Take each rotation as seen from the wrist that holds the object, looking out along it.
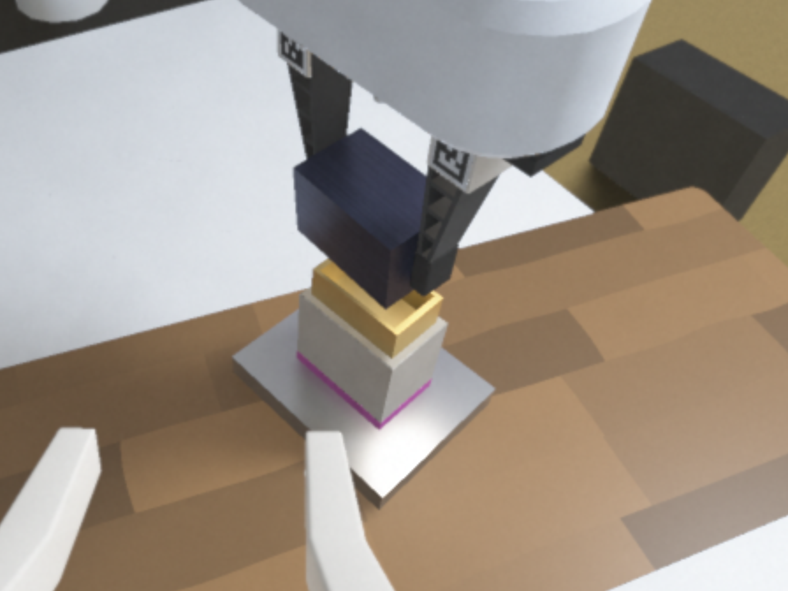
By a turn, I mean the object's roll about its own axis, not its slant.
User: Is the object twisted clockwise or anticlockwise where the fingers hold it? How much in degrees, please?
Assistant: 0.0 deg
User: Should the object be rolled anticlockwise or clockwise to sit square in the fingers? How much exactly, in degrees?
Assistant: 0.0 deg
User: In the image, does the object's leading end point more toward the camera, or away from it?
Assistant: away
